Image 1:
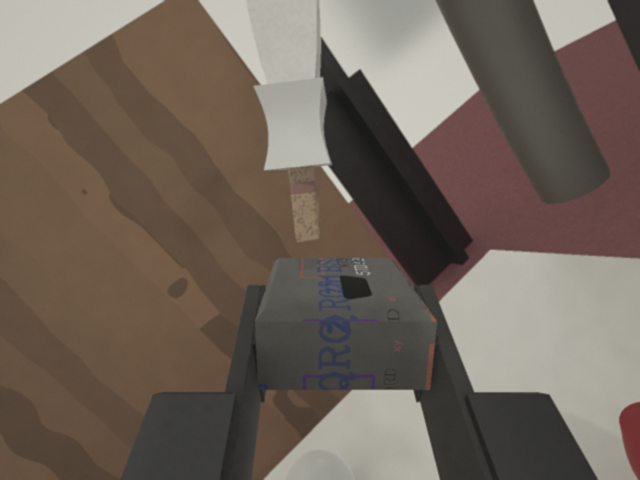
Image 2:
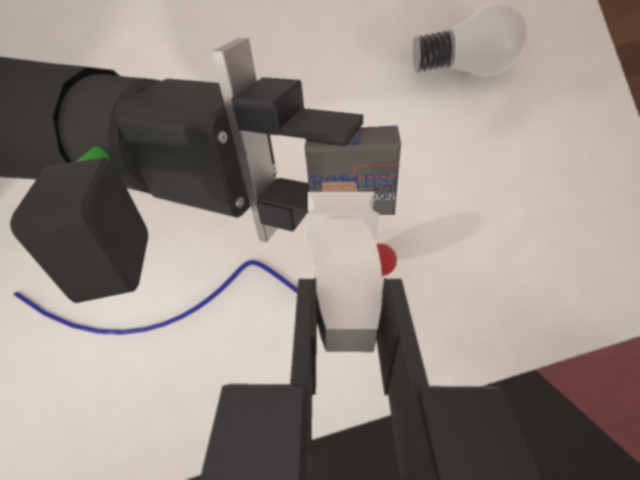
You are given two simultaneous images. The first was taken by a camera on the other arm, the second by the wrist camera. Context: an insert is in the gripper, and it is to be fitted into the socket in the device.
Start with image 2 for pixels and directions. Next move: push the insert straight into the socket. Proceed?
Not yet. Swing the insert's tail end 3° to the left and 6° away from the viewer, pivoting on its tip. Turn it 4° anticlockwise, as seen from its tail end. Move the insert 1 mm to the right and 10 mm away from the viewer. Then push it straight in.
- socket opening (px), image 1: [355, 286]
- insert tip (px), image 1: [309, 235]
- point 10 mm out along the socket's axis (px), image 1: [356, 243]
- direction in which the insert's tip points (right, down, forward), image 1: [0.10, 0.97, 0.21]
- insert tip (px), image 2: [339, 187]
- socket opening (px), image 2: [340, 192]
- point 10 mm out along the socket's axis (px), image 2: [340, 206]
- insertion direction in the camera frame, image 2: [0.08, -0.69, 0.72]
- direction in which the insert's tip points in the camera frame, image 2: [0.02, -0.61, 0.79]
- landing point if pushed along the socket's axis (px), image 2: [339, 171]
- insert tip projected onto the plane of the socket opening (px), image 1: [309, 286]

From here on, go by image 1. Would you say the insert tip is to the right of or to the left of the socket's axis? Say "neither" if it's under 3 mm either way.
left

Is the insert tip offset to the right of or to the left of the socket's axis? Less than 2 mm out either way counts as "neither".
left
